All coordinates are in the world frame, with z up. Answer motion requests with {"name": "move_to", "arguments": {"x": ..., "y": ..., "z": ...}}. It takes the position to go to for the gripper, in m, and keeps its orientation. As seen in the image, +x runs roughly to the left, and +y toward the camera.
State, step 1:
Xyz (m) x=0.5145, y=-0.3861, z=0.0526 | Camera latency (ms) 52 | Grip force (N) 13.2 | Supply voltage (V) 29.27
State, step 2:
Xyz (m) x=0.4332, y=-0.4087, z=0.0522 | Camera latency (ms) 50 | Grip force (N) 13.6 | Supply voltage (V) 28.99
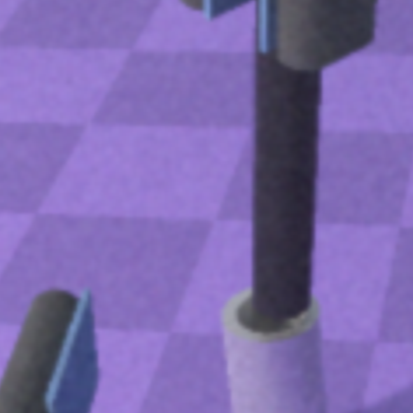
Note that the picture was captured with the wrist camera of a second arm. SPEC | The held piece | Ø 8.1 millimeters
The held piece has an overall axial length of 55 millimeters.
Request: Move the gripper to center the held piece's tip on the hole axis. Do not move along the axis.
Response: {"name": "move_to", "arguments": {"x": 0.4346, "y": -0.4103, "z": 0.0522}}
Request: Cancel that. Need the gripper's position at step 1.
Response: x=0.5145, y=-0.3861, z=0.0526
